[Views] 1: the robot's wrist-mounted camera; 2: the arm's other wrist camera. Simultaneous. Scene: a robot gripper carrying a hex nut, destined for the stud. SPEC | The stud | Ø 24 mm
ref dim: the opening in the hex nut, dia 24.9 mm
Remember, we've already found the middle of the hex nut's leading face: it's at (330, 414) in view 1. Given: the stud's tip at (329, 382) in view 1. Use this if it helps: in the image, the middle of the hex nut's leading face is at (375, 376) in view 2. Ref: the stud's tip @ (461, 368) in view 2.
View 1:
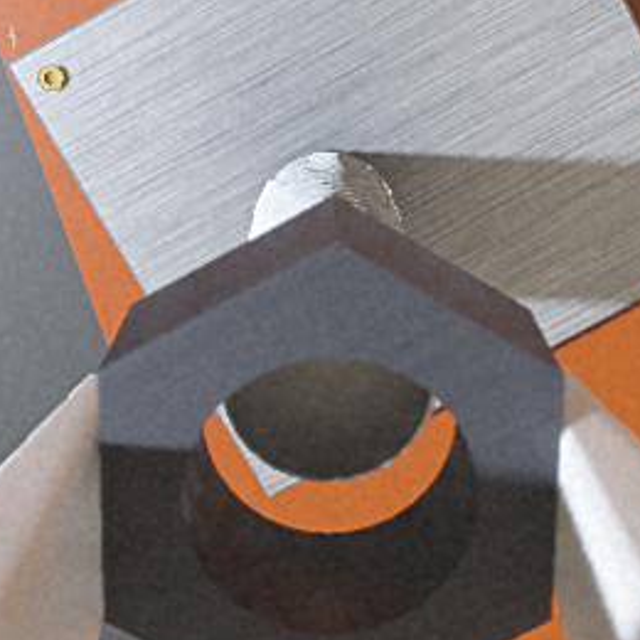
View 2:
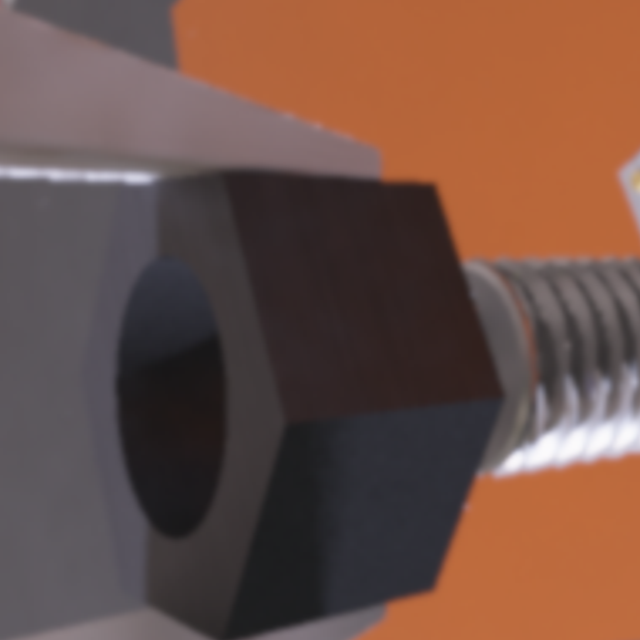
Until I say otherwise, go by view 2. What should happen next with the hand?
It's lined up and straight, so slide it straight on.
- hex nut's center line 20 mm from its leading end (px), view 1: (331, 497)
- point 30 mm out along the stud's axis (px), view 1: (331, 494)
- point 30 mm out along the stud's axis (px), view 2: (171, 395)
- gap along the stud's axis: 10.1 mm
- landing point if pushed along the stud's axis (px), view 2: (461, 368)
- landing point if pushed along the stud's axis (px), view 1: (329, 382)
